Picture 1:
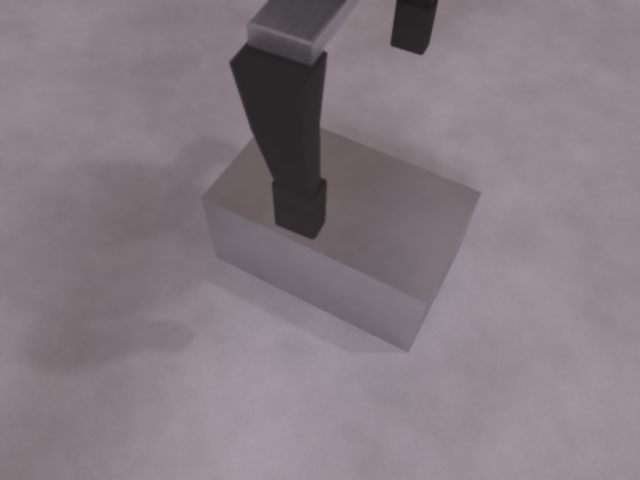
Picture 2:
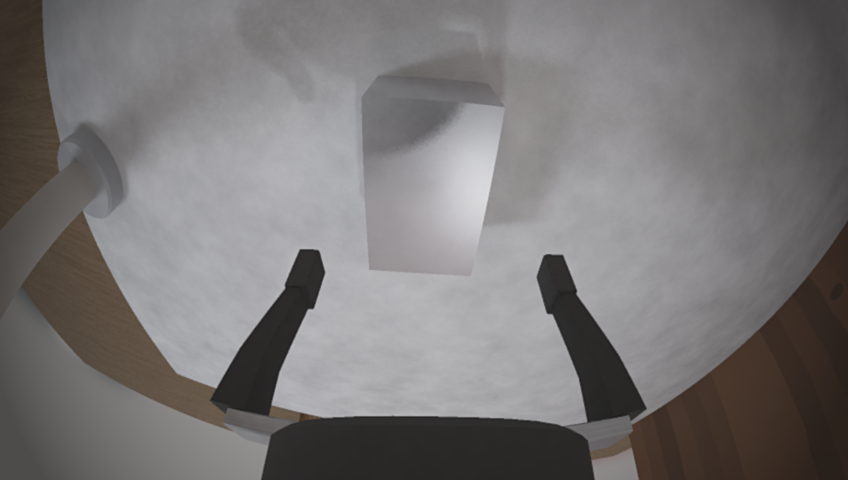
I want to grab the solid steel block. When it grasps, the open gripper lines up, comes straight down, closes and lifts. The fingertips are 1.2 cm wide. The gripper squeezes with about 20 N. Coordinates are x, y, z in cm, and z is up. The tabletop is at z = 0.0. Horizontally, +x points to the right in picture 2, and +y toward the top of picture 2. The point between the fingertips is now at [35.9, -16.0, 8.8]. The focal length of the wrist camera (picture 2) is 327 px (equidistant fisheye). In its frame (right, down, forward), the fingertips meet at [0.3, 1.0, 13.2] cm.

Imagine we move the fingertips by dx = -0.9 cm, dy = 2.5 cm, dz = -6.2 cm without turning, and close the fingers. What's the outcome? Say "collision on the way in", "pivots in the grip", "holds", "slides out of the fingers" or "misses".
pivots in the grip

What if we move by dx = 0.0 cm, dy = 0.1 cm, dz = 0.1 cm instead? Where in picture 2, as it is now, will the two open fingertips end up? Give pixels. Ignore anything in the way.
[322, 261] and [540, 266]

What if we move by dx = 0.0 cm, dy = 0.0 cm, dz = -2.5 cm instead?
[336, 225] and [526, 229]

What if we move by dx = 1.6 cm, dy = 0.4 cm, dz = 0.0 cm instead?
[358, 256] and [575, 259]

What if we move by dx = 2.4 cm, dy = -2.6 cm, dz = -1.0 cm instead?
[386, 287] and [565, 288]

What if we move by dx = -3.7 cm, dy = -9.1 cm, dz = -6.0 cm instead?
[321, 292] and [441, 296]

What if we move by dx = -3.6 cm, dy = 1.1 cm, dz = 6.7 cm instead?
[169, 374] and [466, 416]

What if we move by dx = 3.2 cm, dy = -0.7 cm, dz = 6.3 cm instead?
[386, 423] and [647, 402]
